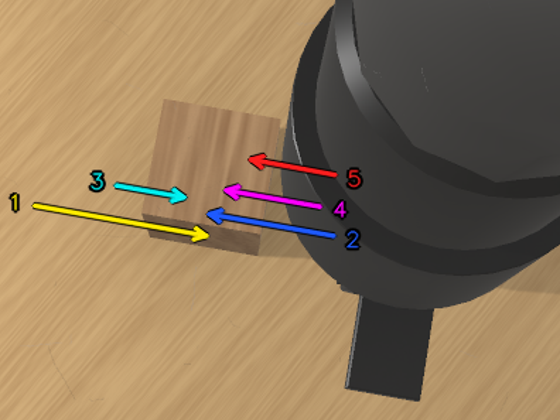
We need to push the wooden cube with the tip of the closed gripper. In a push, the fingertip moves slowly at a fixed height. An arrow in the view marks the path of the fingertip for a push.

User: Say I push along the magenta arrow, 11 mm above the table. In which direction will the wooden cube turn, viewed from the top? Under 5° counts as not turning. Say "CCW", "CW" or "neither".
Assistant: neither
